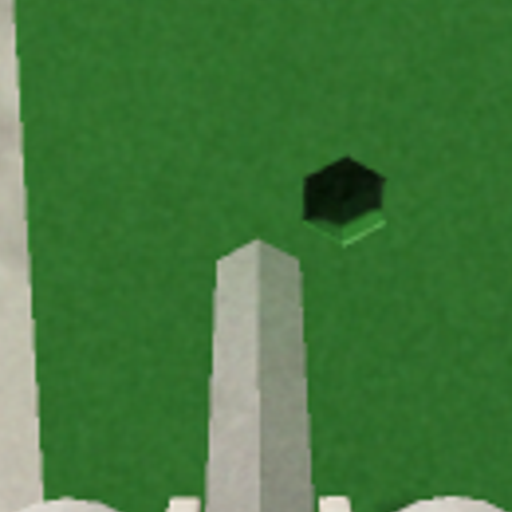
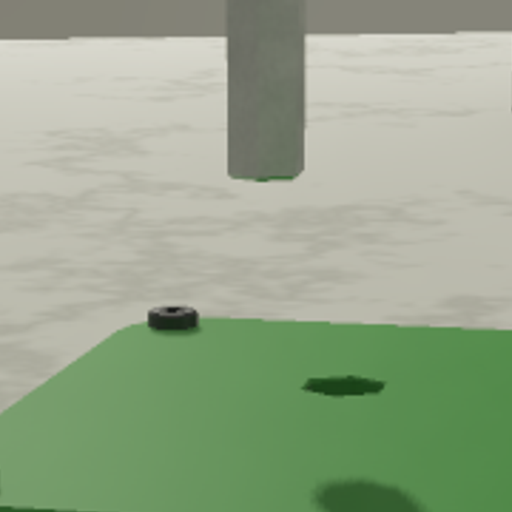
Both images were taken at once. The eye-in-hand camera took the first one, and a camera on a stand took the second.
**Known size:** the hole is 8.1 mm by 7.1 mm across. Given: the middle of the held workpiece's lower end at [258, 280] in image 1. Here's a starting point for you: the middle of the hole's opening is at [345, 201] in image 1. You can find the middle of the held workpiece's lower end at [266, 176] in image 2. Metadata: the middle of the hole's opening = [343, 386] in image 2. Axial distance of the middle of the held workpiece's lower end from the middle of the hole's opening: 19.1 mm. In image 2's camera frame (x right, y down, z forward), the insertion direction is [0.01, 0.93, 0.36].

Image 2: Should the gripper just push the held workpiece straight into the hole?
Not yet. Shift the held workpiece 0.75 cm right and 0.26 cm toward the camera. Then slide it straight in.
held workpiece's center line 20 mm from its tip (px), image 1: [259, 402]
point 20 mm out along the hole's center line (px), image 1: [356, 298]
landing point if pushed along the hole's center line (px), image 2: [265, 379]
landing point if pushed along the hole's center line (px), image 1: [257, 188]
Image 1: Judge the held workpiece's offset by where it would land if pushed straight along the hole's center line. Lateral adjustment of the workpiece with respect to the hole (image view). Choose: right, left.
Right
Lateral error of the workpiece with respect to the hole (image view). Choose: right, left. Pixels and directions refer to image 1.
Left
